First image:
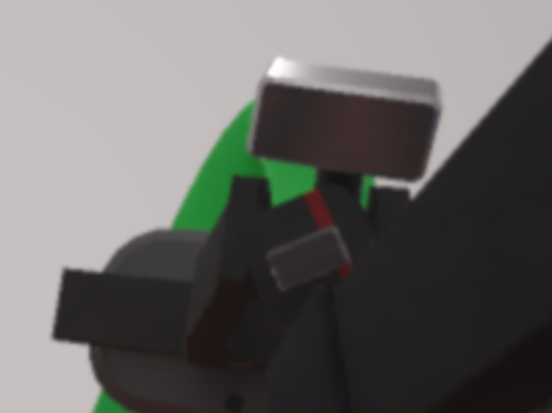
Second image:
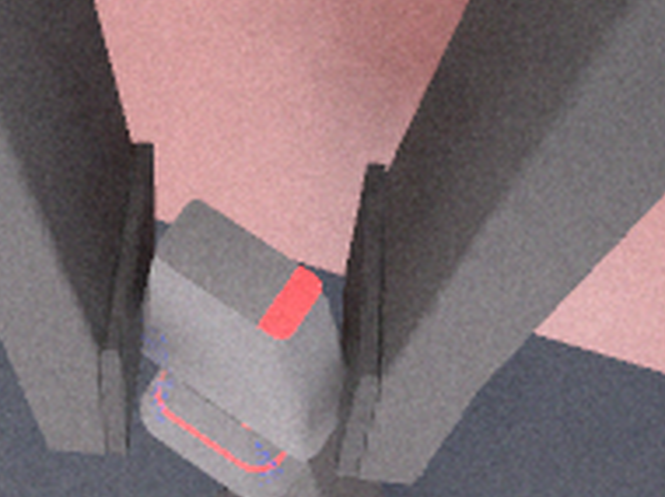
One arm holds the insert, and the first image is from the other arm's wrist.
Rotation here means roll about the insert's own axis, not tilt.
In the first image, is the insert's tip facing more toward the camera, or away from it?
Toward
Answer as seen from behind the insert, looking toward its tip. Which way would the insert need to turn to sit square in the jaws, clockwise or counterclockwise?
Counterclockwise
